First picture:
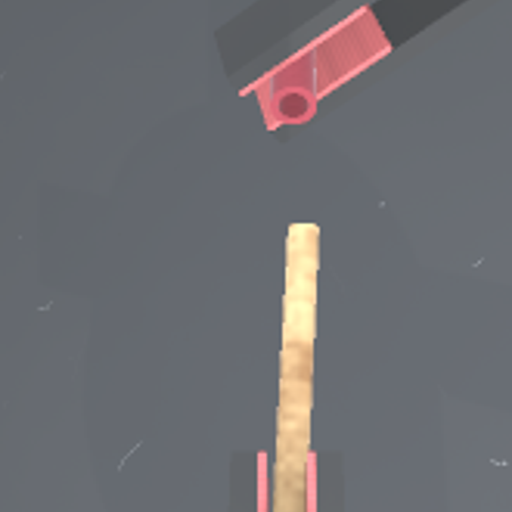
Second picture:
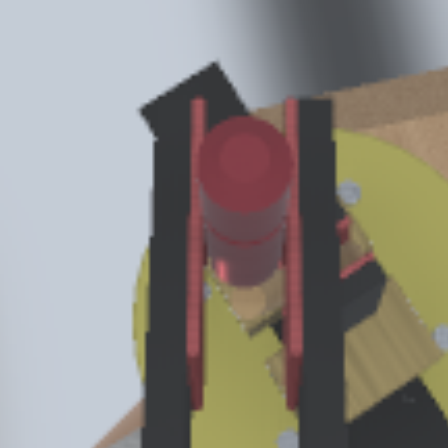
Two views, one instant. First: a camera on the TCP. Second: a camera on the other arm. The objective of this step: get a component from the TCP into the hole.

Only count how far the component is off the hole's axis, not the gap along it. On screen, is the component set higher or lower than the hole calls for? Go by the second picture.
lower
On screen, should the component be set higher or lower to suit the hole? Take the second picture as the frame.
higher
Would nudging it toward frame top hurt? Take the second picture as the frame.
No
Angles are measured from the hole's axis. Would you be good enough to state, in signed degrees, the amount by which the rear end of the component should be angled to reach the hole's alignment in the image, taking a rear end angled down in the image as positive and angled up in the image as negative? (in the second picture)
+15°
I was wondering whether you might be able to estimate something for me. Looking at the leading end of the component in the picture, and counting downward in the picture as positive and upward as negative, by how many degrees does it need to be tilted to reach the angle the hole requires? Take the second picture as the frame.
-15°
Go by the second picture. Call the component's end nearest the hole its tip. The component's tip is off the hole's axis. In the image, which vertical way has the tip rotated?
Down
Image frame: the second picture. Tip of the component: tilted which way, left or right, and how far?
17° to the left
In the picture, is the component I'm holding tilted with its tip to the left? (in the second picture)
Yes
